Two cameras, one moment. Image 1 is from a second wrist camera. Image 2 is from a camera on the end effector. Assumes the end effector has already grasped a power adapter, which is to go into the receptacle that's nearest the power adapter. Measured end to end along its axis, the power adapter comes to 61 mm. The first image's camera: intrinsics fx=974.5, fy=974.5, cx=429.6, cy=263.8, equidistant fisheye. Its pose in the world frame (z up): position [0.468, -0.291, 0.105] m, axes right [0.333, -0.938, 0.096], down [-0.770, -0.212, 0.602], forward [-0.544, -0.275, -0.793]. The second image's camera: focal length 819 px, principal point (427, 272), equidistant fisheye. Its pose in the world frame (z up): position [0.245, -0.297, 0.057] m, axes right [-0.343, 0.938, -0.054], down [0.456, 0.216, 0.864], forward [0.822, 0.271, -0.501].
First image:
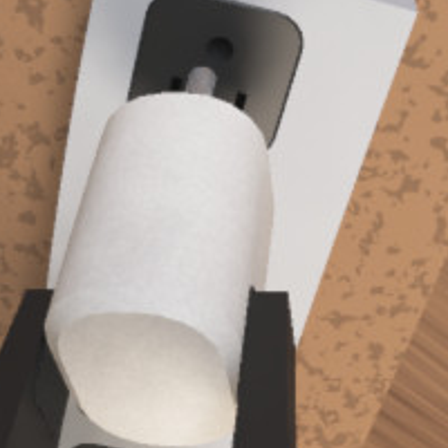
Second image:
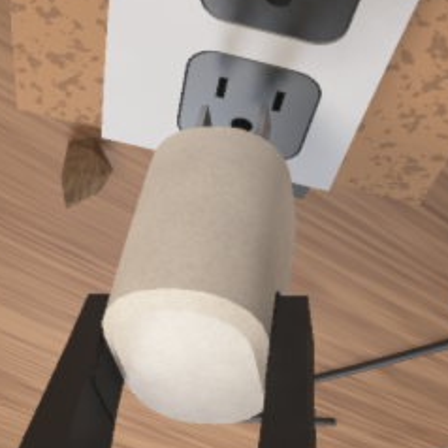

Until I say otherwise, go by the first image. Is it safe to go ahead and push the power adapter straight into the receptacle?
Not yet. Tilt the power adapter's rear end 12° to the near side, pivoting on its tip. Roll it 19° clockwise, as seen from its rear end. Move the power adapter 1.0 mm to the near side. Then push it straight in.

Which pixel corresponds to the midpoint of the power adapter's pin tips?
(207, 101)

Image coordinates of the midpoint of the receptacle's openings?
(212, 77)

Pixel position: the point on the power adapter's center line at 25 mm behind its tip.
(185, 199)

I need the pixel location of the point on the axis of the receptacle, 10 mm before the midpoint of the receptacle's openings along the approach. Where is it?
(206, 102)

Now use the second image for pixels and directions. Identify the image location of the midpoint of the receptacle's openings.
(246, 109)

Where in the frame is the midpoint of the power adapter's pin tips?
(239, 134)

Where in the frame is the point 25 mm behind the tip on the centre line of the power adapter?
(221, 216)

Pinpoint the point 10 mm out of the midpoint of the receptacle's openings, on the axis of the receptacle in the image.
(237, 144)

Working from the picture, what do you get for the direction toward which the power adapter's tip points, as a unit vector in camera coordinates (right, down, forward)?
[-0.02, -0.75, 0.66]

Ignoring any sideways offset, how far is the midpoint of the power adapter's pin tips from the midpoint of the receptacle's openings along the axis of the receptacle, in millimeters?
8.0 mm

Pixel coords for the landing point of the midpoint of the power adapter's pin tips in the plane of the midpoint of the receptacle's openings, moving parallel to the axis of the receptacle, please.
(246, 106)

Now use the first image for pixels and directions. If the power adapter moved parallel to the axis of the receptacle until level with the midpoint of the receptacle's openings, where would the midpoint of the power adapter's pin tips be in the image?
(211, 81)

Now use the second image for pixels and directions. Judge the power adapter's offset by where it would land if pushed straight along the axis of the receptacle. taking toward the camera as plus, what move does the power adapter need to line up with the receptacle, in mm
-1.0 mm
